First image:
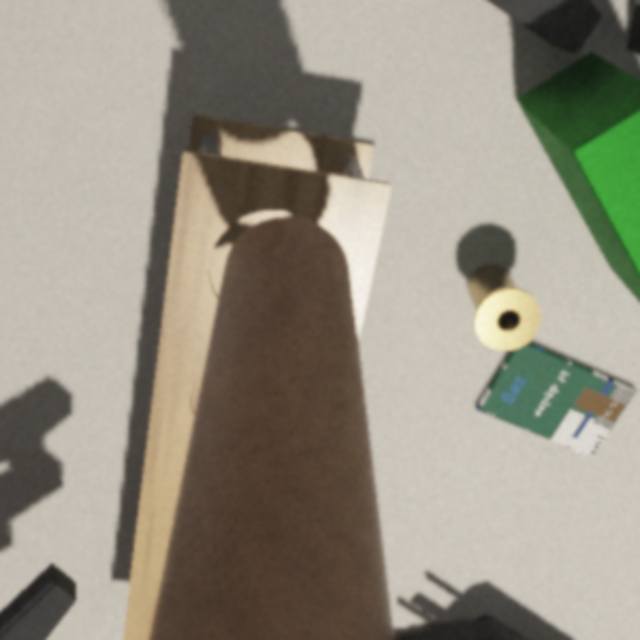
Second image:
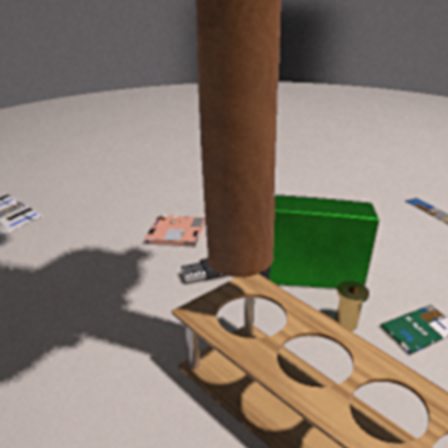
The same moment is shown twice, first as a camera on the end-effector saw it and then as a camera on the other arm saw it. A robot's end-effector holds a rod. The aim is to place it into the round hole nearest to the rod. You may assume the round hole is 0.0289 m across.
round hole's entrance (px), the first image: (273, 271)
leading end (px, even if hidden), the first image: (287, 271)
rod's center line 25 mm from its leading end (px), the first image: (285, 323)
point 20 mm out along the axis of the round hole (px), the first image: (274, 308)
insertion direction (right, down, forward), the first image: [-0.13, -0.40, 0.91]
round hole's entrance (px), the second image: (251, 314)
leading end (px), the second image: (240, 261)
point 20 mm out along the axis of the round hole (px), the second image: (253, 274)
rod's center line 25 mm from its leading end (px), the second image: (239, 204)
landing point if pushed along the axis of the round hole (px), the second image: (239, 303)
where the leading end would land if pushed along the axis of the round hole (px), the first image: (285, 235)

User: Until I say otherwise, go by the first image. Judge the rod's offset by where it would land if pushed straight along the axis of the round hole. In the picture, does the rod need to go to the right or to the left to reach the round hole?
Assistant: It needs to go to the left.

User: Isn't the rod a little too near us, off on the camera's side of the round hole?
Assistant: Yes

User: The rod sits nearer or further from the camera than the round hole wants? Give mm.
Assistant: Nearer, 8.4 mm.

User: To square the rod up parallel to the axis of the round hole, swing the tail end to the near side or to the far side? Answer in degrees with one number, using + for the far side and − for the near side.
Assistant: 0.9

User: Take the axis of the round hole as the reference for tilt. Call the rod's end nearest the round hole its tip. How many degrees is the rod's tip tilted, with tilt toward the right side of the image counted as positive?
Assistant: 2.3°

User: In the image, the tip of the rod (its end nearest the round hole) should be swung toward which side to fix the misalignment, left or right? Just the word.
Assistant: left
